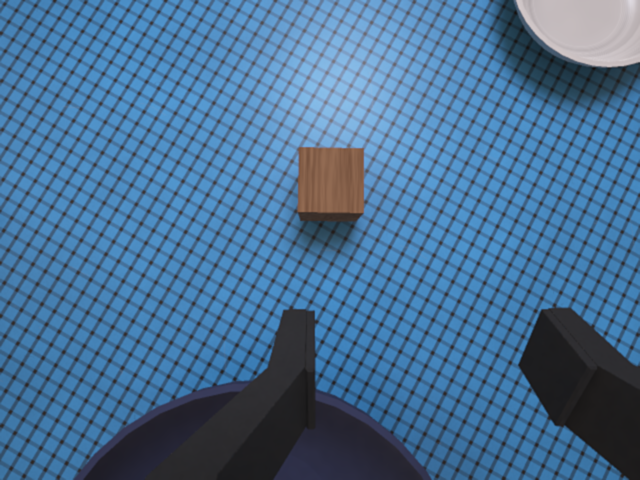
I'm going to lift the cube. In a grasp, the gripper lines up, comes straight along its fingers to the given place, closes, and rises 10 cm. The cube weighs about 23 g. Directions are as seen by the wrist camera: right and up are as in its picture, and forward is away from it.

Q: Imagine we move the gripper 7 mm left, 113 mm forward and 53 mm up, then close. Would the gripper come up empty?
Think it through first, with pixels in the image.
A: Open fingertips: (306, 192) and (403, 192)
Their height above the table: 8 mm
Way in: a finger hits the cube at (304, 211).
Answer: Yes.

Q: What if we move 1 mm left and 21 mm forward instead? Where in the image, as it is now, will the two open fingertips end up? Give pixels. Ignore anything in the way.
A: (312, 321) and (487, 320)

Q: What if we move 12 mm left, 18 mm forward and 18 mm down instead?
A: (277, 381) and (456, 379)

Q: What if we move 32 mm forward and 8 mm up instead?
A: (316, 291) and (474, 290)

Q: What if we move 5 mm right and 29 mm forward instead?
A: (330, 315) and (493, 314)

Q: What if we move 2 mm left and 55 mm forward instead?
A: (313, 302) and (447, 301)

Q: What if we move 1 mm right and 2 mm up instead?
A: (317, 329) and (530, 328)

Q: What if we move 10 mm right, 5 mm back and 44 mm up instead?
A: (356, 166) and (580, 166)
